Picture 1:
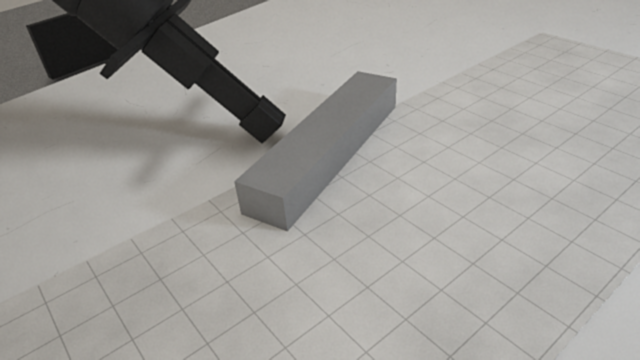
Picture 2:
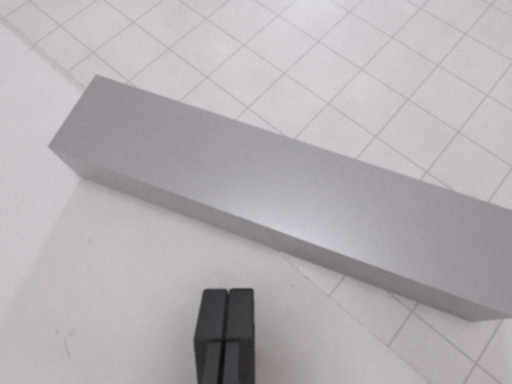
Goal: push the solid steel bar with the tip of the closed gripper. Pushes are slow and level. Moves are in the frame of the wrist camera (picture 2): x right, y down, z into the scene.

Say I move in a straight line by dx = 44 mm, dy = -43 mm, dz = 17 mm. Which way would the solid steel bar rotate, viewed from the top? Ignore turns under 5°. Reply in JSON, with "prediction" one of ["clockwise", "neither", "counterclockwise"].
{"prediction": "counterclockwise"}

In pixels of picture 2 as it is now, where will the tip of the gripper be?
[336, 201]
